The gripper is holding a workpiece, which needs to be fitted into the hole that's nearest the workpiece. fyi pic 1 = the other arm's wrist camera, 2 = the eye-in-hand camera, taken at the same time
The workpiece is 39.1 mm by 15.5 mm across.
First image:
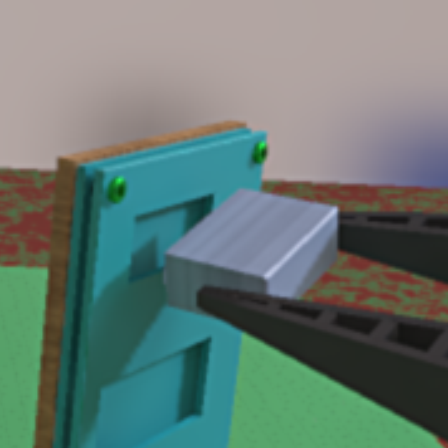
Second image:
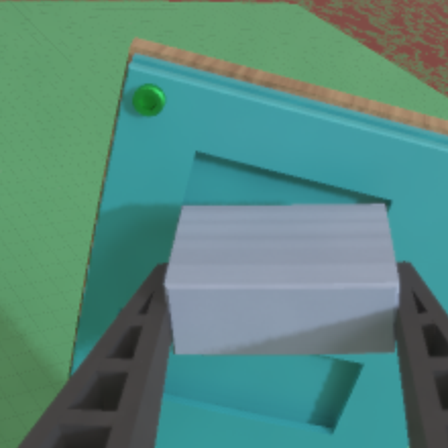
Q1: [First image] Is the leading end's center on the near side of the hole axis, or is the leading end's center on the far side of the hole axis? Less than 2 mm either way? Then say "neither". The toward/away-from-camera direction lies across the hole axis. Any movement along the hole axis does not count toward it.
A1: neither
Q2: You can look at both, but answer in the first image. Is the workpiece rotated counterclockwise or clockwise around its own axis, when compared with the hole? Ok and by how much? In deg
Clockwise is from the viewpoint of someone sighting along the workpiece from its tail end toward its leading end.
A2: 16.6° counterclockwise
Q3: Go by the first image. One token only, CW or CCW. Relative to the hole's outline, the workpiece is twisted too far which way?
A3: CCW
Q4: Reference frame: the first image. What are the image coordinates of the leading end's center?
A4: (202, 245)
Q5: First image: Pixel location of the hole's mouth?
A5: (173, 236)
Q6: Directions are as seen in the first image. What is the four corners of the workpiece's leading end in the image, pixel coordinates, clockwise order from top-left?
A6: (163, 253), (237, 190), (238, 237), (166, 302)
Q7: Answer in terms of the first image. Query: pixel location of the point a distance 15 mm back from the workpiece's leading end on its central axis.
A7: (256, 257)
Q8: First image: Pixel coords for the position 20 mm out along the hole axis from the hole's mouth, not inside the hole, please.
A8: (243, 253)
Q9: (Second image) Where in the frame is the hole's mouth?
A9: (283, 213)
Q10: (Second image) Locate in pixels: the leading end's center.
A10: (284, 237)
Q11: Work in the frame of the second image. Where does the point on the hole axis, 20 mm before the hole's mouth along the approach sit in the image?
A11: (282, 267)
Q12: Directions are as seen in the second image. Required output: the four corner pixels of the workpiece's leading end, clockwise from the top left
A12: (186, 206), (381, 205), (378, 265), (192, 267)
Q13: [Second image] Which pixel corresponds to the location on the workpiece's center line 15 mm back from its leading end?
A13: (283, 281)
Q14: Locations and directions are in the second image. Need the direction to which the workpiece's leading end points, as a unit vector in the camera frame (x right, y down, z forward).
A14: [-0.01, -0.41, 0.91]
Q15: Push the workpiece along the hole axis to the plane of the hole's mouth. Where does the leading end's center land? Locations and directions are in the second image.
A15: (284, 215)
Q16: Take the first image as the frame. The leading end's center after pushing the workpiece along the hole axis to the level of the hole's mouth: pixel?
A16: (173, 238)
